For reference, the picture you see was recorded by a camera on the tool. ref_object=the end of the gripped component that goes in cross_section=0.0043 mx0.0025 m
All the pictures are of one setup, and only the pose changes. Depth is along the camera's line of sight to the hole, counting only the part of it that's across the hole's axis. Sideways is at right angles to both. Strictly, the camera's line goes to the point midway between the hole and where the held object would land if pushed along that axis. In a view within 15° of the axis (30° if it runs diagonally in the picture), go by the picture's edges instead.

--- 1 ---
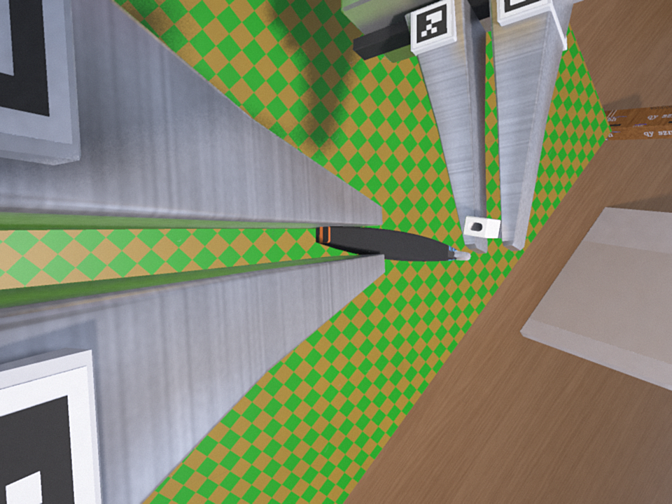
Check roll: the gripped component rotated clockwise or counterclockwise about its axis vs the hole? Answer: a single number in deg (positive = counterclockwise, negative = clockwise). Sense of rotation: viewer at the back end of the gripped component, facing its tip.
12
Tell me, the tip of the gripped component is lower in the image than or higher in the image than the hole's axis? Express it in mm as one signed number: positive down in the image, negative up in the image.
9.5
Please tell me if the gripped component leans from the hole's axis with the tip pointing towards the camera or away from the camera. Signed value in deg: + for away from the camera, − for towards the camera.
1
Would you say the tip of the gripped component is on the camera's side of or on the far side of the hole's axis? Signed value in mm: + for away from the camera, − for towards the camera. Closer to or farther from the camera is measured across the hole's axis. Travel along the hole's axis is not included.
1.6
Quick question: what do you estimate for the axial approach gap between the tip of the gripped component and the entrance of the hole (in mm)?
5.1 mm

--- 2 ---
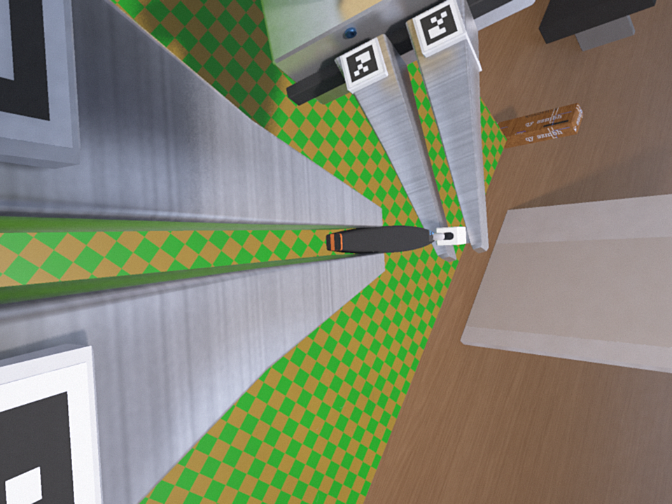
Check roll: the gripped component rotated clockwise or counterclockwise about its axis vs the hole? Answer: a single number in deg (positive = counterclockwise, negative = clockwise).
0
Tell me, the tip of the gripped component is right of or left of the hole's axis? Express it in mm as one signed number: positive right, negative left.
0.0
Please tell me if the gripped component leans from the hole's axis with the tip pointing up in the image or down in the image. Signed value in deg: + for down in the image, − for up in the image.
0
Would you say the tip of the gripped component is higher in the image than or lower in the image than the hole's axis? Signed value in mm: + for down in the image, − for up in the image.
0.0
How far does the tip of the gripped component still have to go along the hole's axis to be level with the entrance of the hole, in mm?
Hard to tell from nearly end-on: roughly 5 to 23 mm. A look from the side would settle it.

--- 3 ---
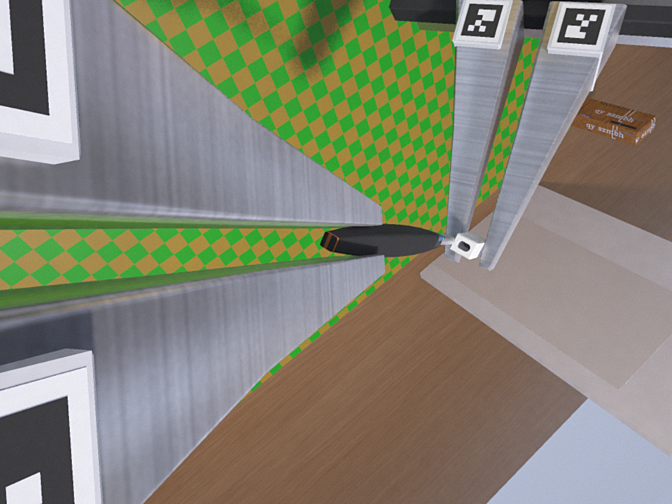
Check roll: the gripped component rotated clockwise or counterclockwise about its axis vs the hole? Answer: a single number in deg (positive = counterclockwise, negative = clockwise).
2
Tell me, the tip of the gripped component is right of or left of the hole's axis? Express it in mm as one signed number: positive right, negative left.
-2.5
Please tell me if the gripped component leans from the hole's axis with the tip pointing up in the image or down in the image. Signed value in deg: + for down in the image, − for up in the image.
1
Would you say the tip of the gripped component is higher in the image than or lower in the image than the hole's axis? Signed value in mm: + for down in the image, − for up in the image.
-2.5
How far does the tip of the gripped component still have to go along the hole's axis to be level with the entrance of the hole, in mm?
Hard to tell from nearly end-on: roughly 3 to 21 mm. A look from the side would settle it.

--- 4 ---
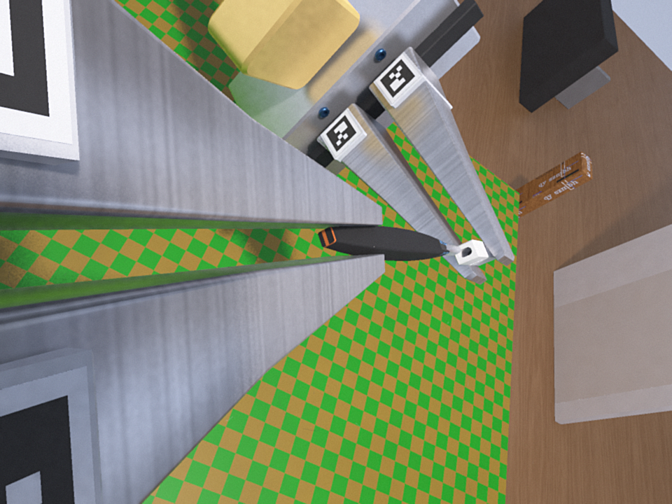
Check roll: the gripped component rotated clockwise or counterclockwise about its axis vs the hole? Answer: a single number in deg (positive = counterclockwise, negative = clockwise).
0
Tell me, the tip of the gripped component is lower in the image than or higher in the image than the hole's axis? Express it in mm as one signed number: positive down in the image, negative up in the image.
0.0
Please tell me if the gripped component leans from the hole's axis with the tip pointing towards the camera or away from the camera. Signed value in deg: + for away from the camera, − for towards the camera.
0
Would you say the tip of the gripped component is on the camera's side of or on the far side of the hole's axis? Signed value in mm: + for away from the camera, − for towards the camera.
0.1
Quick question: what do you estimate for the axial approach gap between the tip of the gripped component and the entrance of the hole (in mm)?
10.6 mm

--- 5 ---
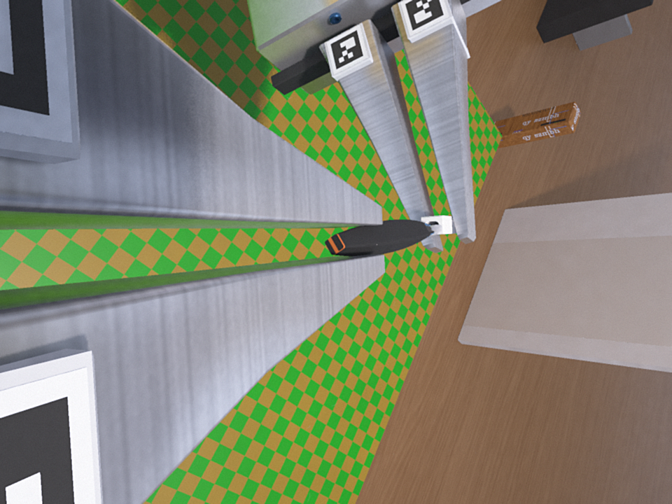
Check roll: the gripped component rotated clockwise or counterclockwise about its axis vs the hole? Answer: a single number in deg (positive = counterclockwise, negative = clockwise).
29
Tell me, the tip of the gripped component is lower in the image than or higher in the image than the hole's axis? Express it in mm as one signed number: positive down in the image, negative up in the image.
1.4
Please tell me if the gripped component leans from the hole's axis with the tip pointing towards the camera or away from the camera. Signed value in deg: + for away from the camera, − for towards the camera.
0
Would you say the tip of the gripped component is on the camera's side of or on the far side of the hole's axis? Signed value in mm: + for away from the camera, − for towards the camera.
-2.8
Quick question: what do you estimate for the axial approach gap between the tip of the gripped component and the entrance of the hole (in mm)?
4.4 mm

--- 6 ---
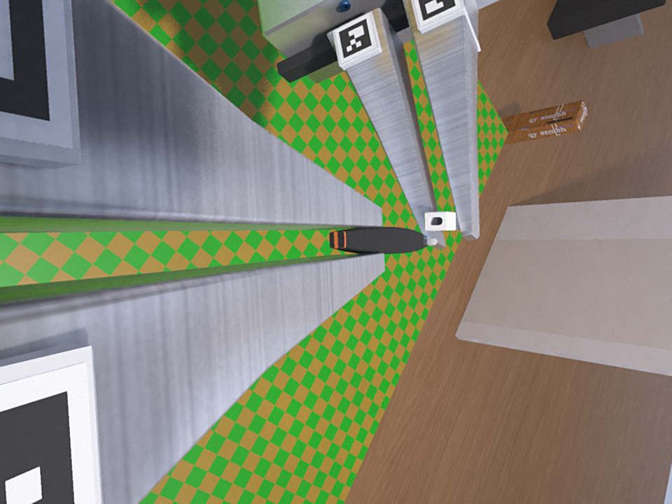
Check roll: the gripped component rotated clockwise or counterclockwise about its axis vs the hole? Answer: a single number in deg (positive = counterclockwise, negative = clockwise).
2
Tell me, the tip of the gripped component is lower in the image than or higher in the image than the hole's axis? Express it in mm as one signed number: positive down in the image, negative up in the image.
6.7
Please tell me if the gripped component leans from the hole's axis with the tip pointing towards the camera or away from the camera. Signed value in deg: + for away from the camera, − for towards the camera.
3
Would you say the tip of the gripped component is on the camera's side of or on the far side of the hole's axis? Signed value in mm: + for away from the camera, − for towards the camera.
1.1
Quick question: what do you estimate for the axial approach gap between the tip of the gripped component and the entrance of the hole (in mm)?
2.1 mm

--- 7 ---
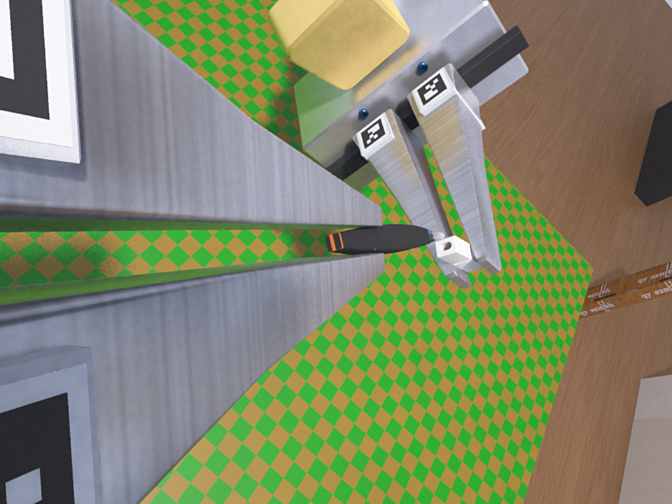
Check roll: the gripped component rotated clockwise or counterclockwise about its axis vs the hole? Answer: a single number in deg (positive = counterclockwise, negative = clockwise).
-1
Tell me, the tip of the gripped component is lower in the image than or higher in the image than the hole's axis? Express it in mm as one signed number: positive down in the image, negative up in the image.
-1.7
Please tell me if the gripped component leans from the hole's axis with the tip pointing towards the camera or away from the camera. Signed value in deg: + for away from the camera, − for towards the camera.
20
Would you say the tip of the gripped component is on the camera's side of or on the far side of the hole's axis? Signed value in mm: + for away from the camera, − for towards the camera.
-2.6
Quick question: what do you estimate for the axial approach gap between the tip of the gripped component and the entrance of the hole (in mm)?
10.9 mm

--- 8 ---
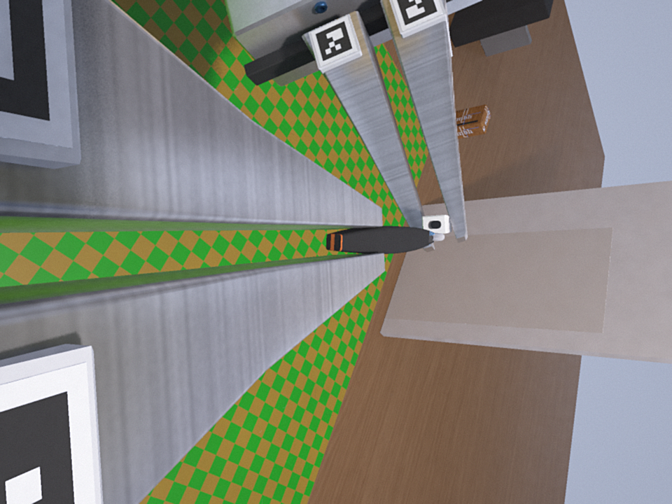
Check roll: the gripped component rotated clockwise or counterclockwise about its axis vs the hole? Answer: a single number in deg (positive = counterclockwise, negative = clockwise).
-7
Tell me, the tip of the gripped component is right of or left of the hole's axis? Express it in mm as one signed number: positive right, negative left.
1.6
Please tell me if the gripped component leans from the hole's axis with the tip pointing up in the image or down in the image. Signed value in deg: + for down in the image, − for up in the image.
1
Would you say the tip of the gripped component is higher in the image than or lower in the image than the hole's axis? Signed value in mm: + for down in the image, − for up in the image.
3.9
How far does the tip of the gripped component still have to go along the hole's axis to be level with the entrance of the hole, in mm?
Hard to tell from nearly end-on: roughly 0 to 14 mm. A look from the side would settle it.
